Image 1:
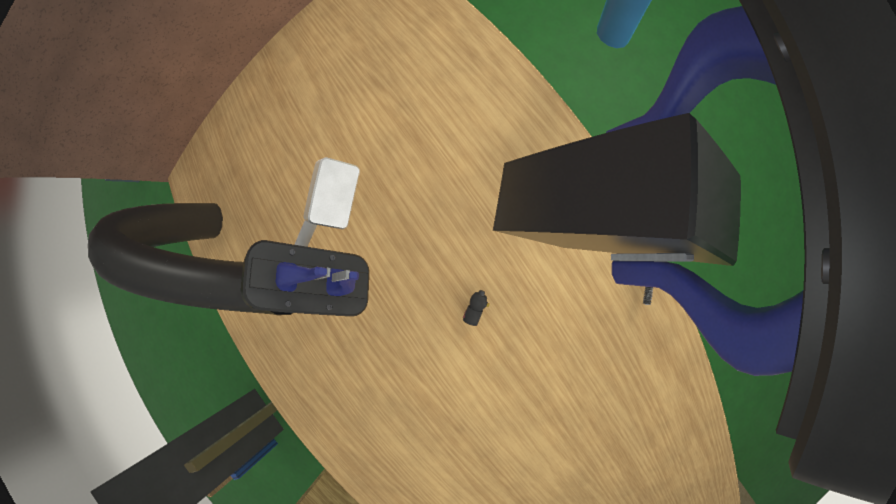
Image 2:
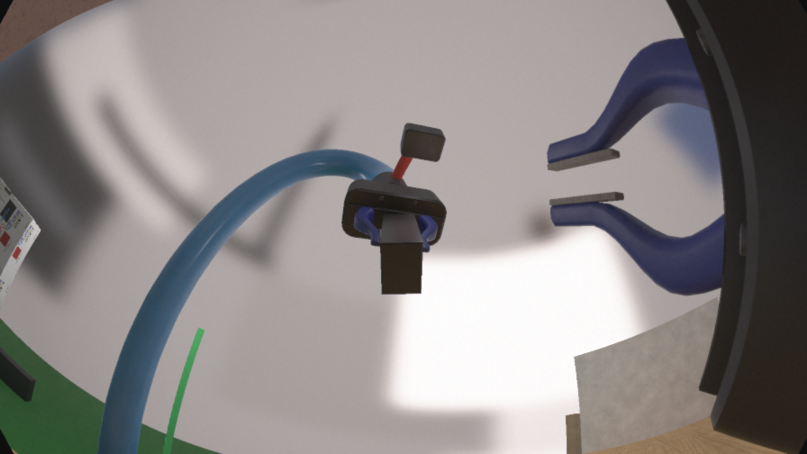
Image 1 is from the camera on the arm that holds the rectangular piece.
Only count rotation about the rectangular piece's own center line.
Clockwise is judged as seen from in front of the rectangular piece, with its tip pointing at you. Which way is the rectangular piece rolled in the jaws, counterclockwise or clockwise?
counterclockwise
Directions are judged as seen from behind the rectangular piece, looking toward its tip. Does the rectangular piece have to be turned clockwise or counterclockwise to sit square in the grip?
counterclockwise
